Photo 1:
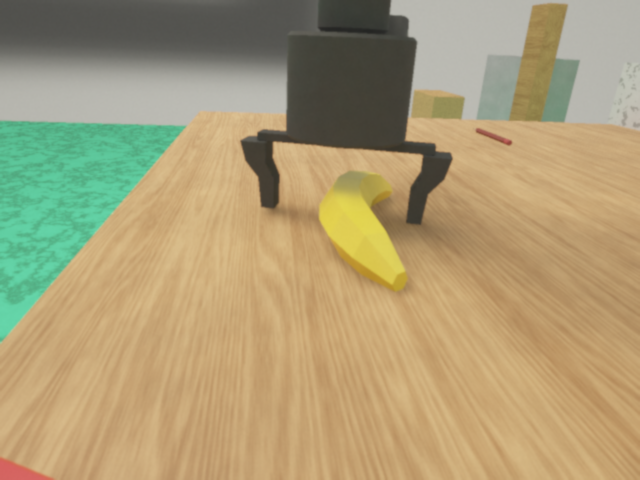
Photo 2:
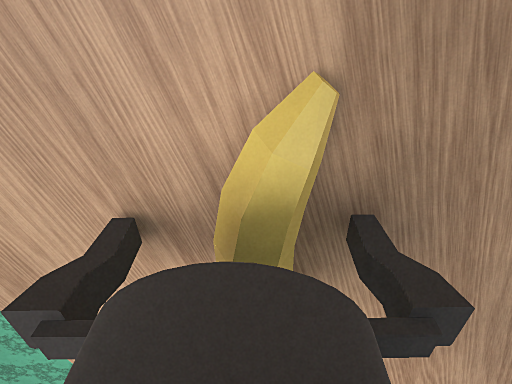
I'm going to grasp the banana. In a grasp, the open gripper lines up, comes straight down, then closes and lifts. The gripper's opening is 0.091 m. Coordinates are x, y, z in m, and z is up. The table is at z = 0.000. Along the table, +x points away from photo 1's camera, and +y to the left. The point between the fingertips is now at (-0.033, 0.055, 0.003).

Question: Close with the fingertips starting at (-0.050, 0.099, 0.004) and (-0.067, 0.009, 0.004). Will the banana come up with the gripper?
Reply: Yes.
